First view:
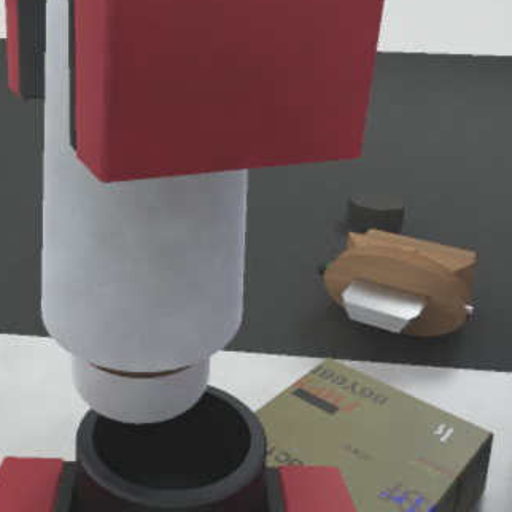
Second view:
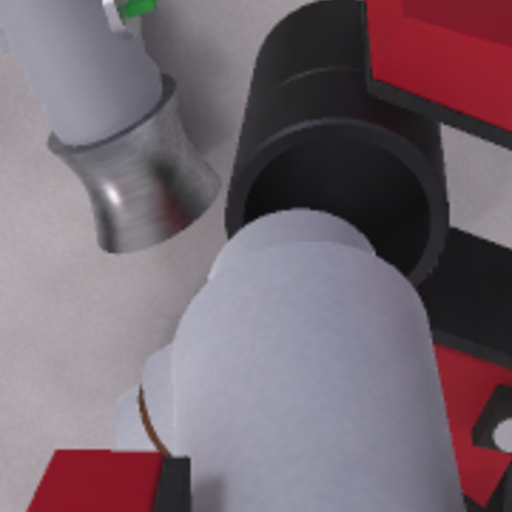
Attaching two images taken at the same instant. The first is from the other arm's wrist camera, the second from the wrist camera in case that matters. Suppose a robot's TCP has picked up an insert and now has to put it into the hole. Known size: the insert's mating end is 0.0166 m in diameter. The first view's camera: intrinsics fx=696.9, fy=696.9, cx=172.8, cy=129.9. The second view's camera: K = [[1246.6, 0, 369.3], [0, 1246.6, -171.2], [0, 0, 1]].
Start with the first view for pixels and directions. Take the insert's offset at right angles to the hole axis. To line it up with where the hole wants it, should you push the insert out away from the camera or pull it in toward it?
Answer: Pull in

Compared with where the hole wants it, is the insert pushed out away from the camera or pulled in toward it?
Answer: Pushed out

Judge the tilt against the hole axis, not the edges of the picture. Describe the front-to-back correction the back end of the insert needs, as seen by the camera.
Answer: Leaning away from the camera

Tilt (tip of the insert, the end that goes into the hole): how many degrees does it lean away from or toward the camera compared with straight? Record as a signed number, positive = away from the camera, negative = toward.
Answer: 8°

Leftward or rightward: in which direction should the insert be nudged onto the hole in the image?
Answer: Rightward
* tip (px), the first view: (140, 374)
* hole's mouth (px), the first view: (171, 432)
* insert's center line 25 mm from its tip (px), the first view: (145, 188)
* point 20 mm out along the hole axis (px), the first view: (175, 277)
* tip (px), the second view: (294, 280)
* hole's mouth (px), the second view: (337, 222)
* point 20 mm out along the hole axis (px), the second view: (330, 353)
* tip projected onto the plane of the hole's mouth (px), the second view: (298, 243)
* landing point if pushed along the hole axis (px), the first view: (140, 417)

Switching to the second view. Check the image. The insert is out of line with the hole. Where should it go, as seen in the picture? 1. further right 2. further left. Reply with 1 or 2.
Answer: 1

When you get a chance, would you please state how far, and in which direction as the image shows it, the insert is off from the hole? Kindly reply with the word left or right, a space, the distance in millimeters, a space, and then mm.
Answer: left 3.8 mm
